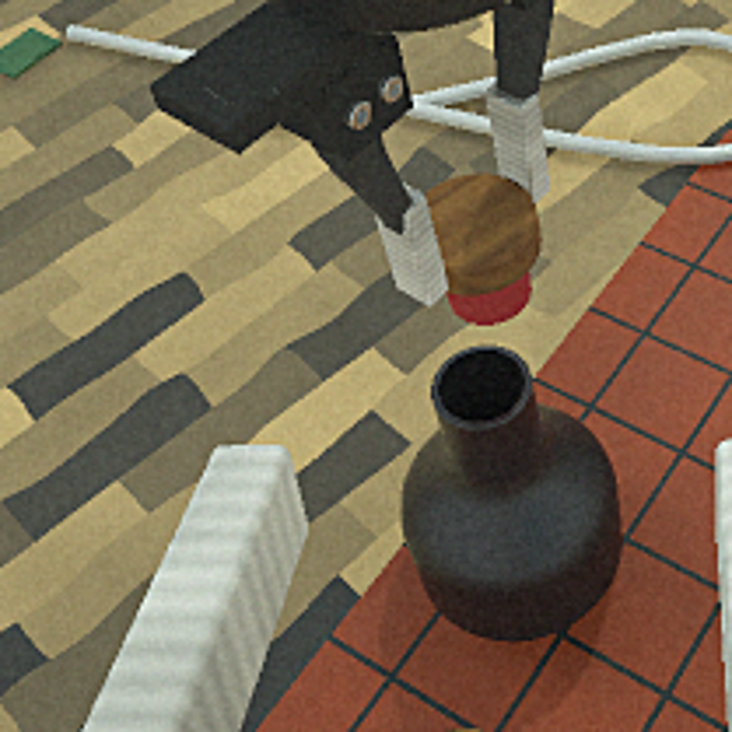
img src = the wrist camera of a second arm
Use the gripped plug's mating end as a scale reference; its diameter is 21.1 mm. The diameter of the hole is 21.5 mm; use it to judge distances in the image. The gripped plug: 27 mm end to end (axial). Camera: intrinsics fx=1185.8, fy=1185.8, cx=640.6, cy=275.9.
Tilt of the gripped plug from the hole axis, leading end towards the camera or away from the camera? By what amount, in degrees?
1° away

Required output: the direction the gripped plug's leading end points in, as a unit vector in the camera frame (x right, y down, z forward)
[0.06, 0.62, 0.78]

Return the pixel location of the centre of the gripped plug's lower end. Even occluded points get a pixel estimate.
[490, 291]

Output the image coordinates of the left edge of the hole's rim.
[438, 395]

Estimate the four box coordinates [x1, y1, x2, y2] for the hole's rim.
[438, 350, 524, 421]

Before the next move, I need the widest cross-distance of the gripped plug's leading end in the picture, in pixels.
84

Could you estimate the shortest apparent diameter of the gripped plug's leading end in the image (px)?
64

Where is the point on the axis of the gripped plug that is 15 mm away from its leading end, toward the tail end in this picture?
[479, 251]

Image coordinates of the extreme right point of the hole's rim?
[523, 375]

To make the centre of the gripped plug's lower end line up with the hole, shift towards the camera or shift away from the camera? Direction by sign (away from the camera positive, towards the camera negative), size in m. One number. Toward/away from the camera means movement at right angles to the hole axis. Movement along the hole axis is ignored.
-0.011

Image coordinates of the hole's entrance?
[481, 385]

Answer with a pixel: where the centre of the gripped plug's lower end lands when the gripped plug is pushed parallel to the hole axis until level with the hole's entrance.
[501, 345]

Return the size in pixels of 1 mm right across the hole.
4.1

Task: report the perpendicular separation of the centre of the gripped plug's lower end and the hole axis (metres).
0.013
